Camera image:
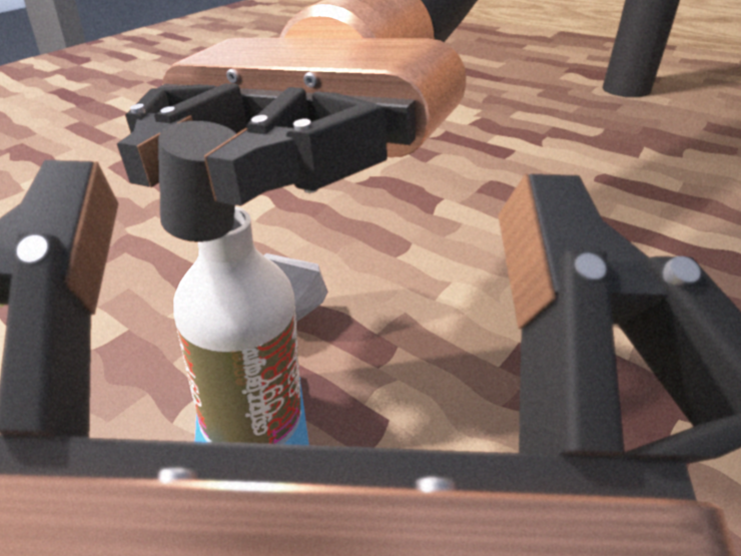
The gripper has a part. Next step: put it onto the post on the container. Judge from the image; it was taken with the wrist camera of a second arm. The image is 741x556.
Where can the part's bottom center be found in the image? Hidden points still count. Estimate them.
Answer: (197, 219)
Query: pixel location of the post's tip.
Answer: (222, 220)
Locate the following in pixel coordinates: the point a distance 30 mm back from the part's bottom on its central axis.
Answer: (200, 141)
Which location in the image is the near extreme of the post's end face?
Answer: (225, 234)
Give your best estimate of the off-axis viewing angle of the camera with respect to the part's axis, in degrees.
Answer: 53.3 degrees
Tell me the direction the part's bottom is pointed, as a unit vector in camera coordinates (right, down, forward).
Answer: [-0.13, 0.78, 0.61]
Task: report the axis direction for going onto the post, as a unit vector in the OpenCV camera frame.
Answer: [0.05, 0.82, 0.57]
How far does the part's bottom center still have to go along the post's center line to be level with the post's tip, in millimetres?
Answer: 5.6 mm
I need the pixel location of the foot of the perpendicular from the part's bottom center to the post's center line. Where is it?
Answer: (221, 206)
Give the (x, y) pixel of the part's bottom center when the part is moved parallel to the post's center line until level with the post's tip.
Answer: (199, 233)
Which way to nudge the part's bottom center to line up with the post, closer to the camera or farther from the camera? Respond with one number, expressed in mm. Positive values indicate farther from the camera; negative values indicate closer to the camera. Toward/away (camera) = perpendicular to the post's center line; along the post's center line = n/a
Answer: +6.3
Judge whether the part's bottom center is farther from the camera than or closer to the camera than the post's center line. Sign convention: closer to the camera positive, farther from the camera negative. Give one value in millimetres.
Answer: +6.3
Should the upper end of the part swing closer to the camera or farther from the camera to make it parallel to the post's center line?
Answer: farther
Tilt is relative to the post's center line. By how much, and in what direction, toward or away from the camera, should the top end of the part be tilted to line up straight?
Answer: 5.5° away from the camera
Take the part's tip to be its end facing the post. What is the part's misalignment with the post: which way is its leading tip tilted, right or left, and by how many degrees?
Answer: Left, 9.5 degrees
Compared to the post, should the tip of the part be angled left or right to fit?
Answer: Right.
